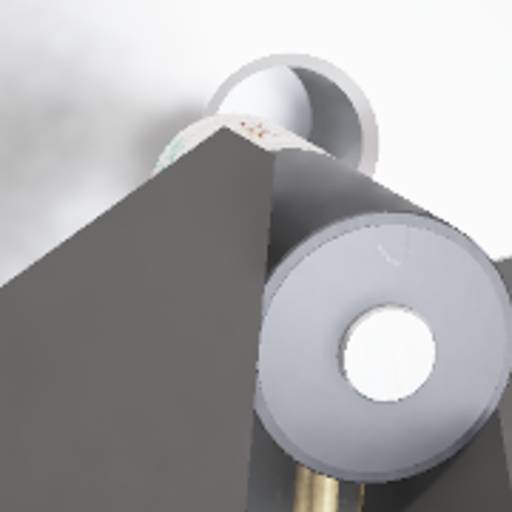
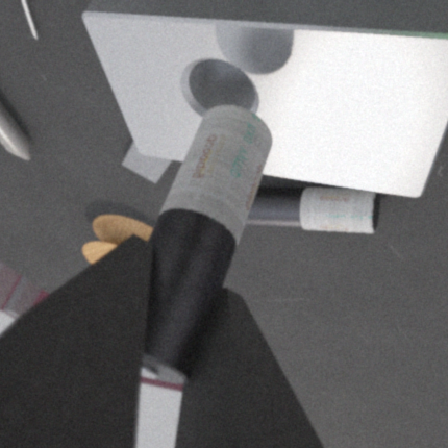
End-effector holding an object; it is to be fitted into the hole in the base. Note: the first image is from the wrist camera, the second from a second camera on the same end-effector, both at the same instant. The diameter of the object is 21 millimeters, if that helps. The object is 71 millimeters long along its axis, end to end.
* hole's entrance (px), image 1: (291, 145)
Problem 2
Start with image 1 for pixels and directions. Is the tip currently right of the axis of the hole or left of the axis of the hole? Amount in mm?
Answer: left, 10.6 mm
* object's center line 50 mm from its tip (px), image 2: (175, 288)
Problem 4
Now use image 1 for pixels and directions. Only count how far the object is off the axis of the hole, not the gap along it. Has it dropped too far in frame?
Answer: Yes
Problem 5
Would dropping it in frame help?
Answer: No
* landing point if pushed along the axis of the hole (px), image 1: (215, 177)
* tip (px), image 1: (234, 196)
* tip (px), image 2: (237, 133)
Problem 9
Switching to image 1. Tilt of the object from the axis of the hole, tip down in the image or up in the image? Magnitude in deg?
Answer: 0 deg
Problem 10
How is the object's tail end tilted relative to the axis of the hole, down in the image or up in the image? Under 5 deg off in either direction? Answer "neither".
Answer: neither
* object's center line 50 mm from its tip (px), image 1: (324, 288)
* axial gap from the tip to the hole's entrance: 16.6 mm
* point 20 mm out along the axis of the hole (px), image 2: (198, 143)
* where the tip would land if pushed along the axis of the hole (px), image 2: (253, 92)
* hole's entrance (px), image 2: (219, 94)
